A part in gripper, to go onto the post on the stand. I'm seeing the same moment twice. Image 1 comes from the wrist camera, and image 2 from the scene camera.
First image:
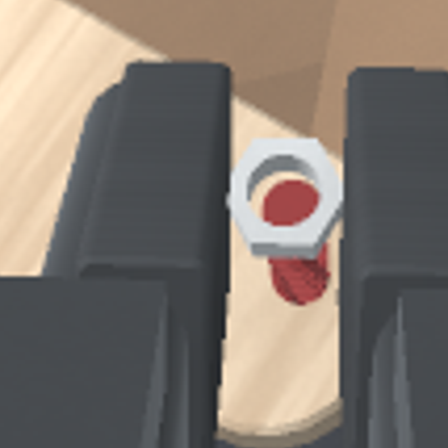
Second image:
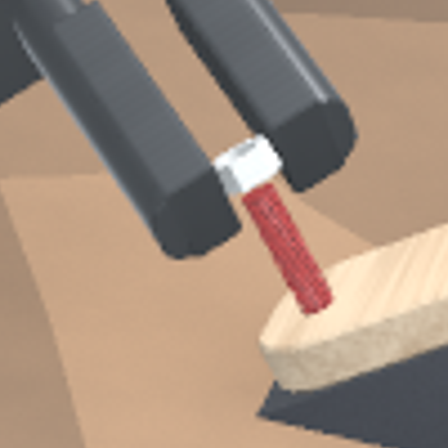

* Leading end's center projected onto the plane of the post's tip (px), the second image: [259, 190]
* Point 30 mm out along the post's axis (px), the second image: [170, 32]
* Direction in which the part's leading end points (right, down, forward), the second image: [0.49, 0.86, 0.14]
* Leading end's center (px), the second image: [254, 179]
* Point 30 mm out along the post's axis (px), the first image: [279, 81]
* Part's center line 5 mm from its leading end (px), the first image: [284, 190]
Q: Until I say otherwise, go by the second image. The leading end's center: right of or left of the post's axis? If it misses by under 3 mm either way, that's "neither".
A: neither
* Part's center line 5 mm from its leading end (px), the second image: [239, 152]
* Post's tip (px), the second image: [257, 192]
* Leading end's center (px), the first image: [285, 206]
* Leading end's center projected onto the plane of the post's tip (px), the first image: [286, 213]
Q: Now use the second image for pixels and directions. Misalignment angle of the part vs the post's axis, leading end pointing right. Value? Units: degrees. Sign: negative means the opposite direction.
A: +1
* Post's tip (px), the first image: [293, 208]
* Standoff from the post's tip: 2 mm
